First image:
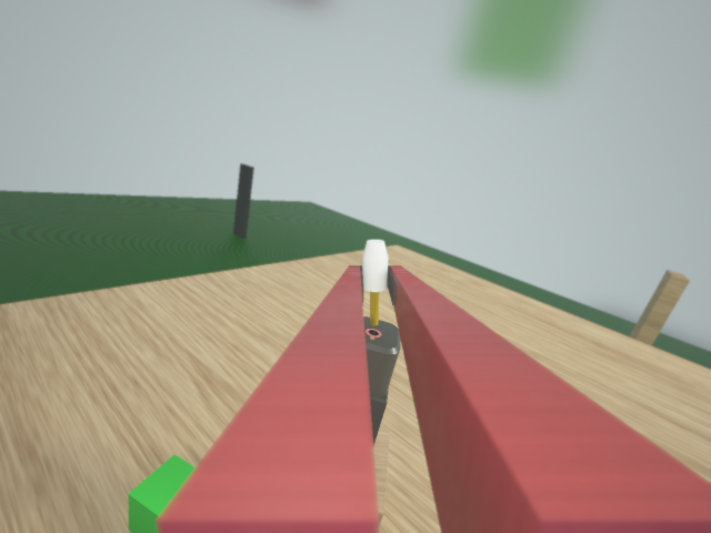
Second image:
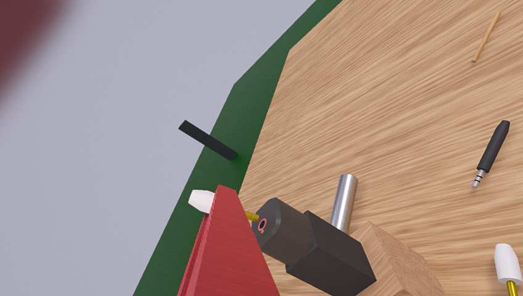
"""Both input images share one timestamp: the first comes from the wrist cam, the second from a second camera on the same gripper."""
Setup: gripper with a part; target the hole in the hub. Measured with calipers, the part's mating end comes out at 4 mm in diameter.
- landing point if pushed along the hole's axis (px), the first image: [373, 328]
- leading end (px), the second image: [258, 218]
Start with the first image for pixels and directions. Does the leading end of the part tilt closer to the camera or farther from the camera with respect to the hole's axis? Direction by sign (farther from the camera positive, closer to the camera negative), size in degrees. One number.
0
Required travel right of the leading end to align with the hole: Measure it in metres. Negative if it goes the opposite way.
0.0007
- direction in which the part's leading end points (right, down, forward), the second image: [0.90, 0.36, 0.24]
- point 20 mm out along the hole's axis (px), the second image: [231, 207]
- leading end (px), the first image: [374, 324]
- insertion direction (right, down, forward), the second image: [0.78, 0.52, 0.33]
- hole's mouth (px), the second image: [262, 224]
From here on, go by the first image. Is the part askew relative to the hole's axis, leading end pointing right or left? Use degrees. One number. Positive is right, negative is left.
13
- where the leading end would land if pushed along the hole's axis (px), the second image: [261, 220]
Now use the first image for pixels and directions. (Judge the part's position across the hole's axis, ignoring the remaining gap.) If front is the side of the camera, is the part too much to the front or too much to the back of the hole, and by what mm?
Too much to the back, 3.6 mm.
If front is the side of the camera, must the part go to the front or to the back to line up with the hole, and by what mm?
To the front, 3.6 mm.
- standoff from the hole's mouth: 0.0019 m
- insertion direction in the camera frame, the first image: [-0.21, 0.92, 0.32]
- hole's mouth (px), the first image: [373, 332]
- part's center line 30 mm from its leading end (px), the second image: [206, 201]
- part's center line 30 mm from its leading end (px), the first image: [375, 260]
